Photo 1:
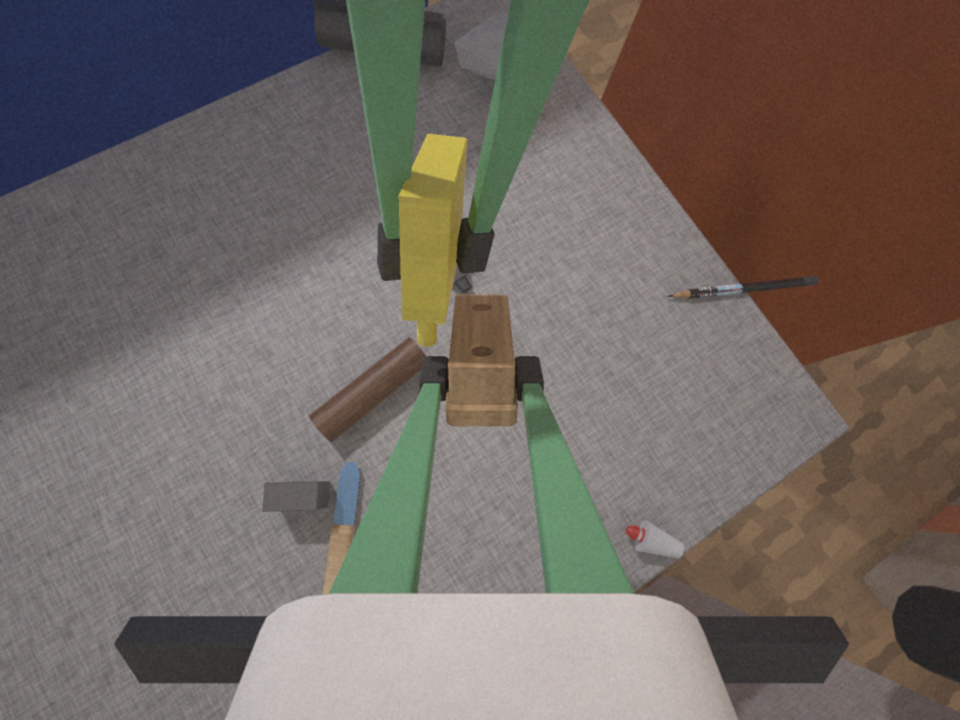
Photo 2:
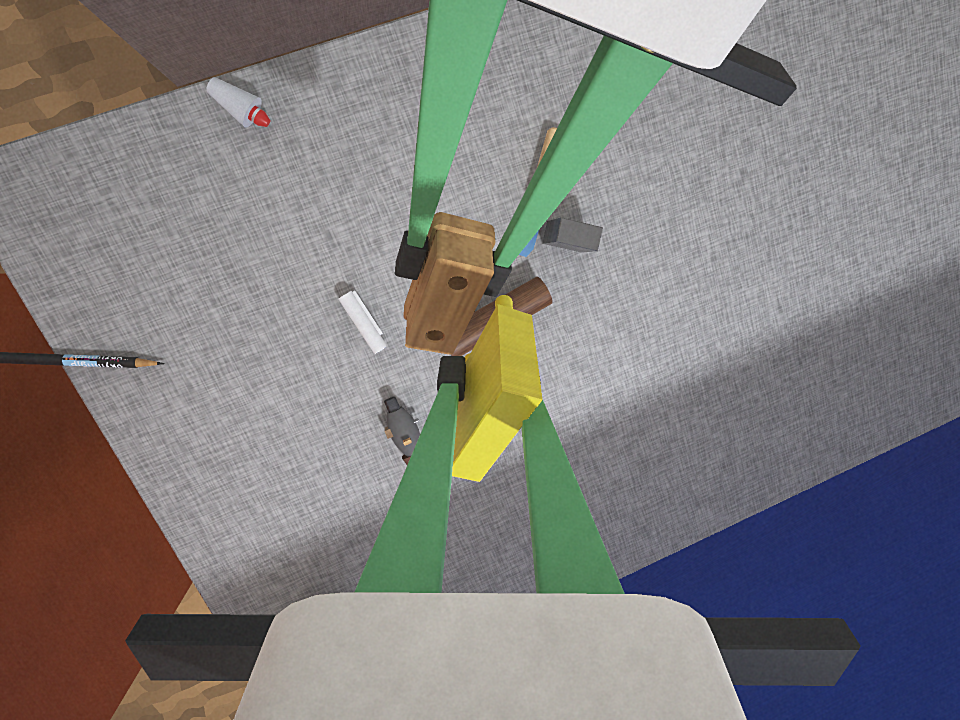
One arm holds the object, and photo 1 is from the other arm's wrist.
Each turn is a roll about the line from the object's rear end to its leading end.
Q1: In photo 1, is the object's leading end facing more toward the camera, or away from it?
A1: Away
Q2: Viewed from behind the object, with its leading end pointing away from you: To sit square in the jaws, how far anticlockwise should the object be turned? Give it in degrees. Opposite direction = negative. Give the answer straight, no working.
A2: +23
